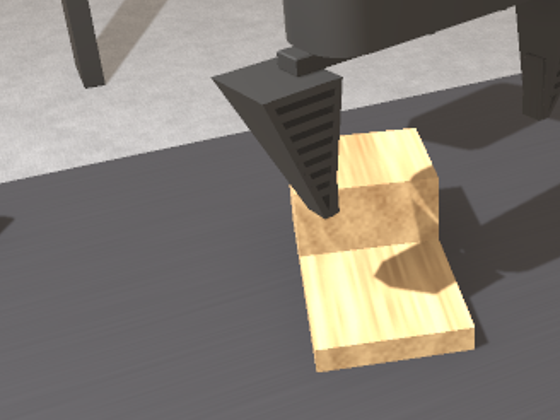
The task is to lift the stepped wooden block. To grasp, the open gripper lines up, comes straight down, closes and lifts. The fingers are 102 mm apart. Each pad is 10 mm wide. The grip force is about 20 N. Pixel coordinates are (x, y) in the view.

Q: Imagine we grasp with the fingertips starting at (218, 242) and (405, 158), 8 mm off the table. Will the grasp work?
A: No
